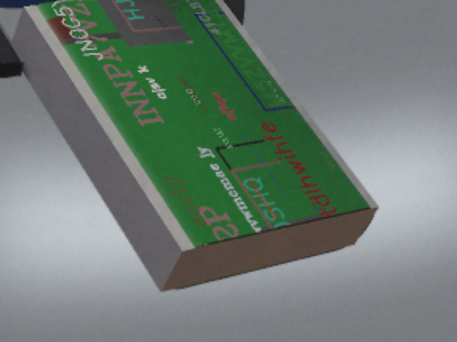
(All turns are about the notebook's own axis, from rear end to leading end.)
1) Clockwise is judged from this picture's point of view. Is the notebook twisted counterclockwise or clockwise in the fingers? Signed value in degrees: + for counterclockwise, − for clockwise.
-6
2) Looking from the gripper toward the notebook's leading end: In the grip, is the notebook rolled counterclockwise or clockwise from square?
counterclockwise
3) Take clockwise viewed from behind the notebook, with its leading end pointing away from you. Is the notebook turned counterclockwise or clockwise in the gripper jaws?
counterclockwise
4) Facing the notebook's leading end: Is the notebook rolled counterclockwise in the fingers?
no
